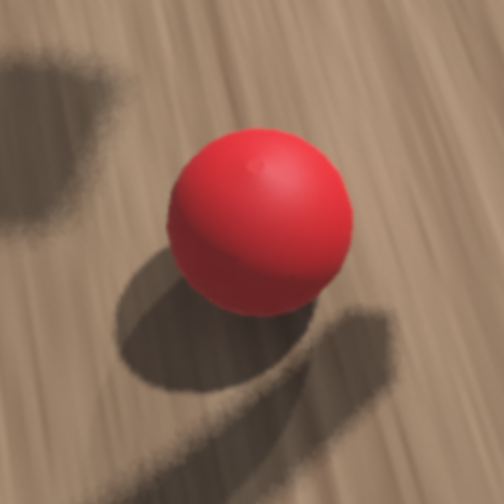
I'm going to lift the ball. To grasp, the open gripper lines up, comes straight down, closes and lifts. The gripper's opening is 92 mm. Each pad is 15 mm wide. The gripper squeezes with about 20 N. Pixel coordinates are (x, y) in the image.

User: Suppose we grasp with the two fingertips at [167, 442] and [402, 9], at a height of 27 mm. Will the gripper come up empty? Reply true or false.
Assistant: true
